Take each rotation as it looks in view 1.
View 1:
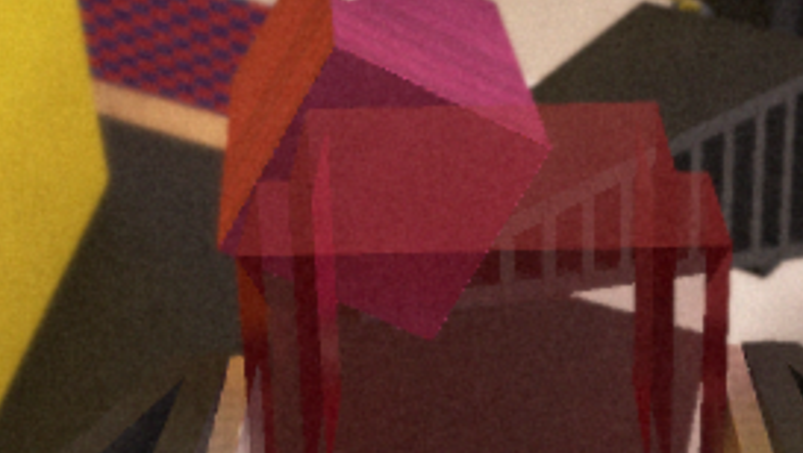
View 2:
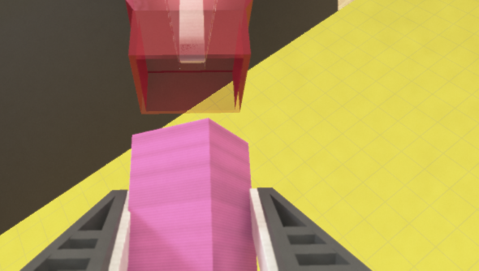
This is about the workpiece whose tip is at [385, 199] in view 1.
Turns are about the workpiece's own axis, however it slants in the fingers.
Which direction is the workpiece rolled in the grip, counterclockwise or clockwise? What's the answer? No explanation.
Clockwise

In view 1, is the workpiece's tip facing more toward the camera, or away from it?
Toward
